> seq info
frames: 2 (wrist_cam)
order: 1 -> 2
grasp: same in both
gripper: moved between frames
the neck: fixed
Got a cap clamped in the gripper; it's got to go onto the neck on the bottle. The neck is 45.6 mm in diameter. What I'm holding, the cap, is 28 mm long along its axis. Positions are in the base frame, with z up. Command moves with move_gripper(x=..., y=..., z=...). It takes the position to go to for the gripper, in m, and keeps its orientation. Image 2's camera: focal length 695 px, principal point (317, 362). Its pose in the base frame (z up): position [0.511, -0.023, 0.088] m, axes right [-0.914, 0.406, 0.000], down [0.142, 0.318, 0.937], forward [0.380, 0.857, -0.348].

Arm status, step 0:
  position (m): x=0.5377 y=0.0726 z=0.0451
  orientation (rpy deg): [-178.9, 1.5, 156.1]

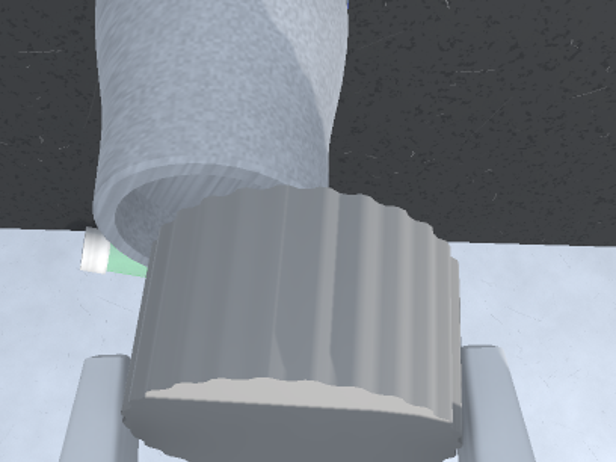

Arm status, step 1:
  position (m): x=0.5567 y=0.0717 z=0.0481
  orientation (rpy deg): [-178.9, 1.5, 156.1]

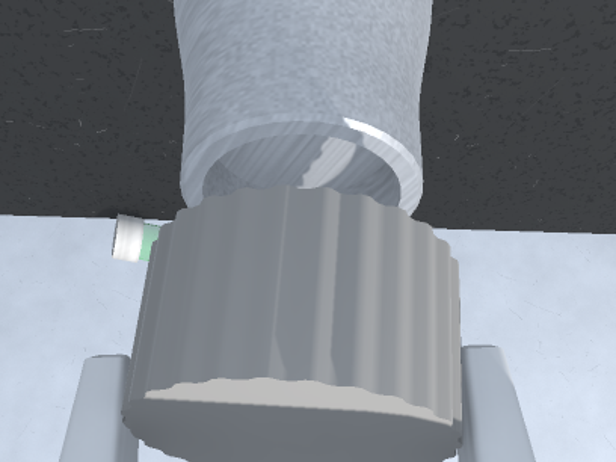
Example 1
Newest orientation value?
[-178.9, 1.5, 156.1]
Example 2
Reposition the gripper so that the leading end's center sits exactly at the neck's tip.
move_gripper(x=0.5600, y=0.0773, z=0.0275)
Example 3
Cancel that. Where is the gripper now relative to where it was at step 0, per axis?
x=0.0190 y=-0.0009 z=0.0030
